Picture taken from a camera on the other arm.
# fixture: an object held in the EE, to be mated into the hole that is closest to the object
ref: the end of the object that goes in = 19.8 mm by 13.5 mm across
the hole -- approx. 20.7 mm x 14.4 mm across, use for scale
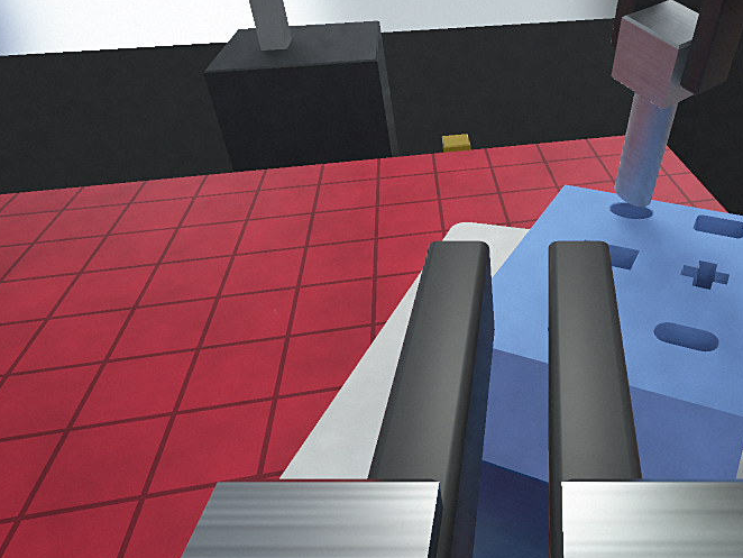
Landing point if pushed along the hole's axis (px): x=630, y=211

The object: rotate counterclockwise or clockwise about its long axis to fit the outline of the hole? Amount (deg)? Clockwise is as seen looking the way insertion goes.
27° counterclockwise

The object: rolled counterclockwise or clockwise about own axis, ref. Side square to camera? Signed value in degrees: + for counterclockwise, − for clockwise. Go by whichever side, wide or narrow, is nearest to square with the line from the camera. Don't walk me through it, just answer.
-34
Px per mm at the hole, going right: 2.1

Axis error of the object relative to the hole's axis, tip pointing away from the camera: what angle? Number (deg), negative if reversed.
12

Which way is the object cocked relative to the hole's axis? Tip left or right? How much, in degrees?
7° left

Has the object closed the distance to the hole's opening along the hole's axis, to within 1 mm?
No
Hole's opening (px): x=631, y=210
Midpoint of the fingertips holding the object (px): x=665, y=63

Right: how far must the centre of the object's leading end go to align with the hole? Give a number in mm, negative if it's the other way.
0
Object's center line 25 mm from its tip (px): x=642, y=153
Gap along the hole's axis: 9 mm
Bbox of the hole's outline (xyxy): [609, 202, 652, 218]
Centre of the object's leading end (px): x=632, y=195
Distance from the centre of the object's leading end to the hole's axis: 2 mm
